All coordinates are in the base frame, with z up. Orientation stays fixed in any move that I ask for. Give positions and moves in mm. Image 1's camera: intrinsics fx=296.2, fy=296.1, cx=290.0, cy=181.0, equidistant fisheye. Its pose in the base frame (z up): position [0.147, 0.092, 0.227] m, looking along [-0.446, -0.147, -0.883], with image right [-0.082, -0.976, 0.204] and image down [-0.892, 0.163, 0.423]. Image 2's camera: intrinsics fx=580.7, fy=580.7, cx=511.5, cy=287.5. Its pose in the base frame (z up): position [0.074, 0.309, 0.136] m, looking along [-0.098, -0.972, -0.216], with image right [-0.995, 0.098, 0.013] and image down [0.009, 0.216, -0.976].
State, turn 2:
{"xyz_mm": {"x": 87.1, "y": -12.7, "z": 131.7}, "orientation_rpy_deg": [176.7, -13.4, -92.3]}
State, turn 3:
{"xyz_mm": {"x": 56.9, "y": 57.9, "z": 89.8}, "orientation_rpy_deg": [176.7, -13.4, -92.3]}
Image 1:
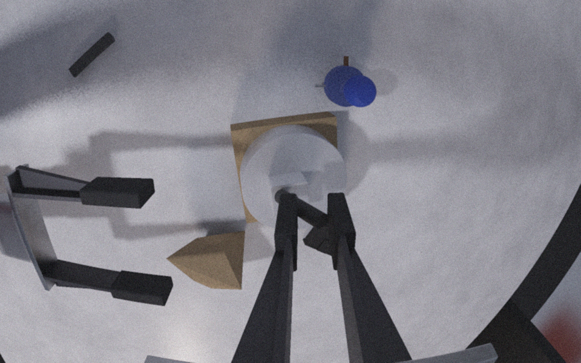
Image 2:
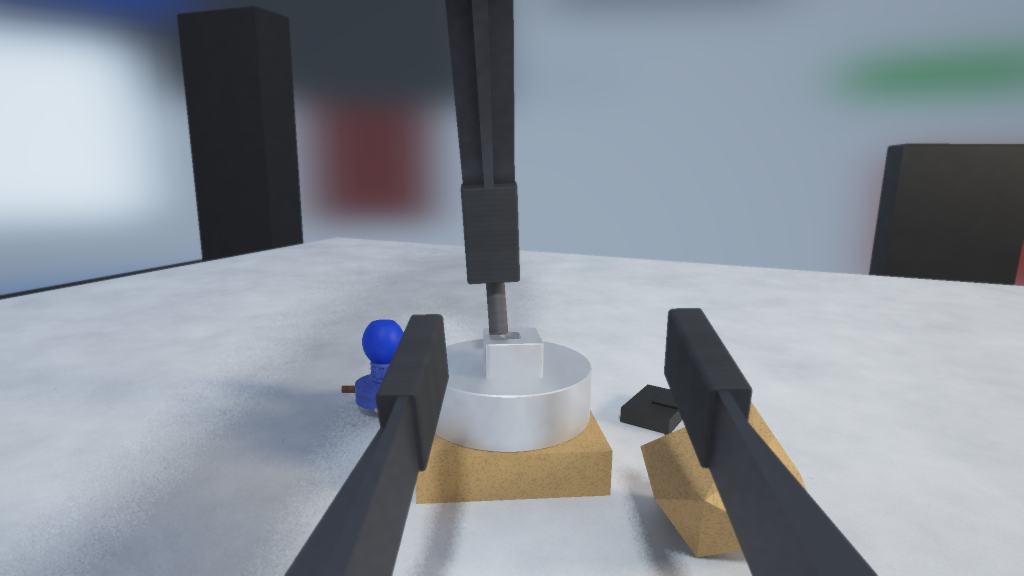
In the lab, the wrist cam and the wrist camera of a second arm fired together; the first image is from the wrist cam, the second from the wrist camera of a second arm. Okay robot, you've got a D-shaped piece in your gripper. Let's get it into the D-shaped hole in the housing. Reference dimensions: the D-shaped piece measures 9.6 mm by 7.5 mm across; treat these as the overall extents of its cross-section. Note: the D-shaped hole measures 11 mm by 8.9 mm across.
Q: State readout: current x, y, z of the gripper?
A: {"x": 56.9, "y": 57.9, "z": 89.8}

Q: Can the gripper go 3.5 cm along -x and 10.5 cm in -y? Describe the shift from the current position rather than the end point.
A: {"x": -35.0, "y": -105.0, "z": 0.0}
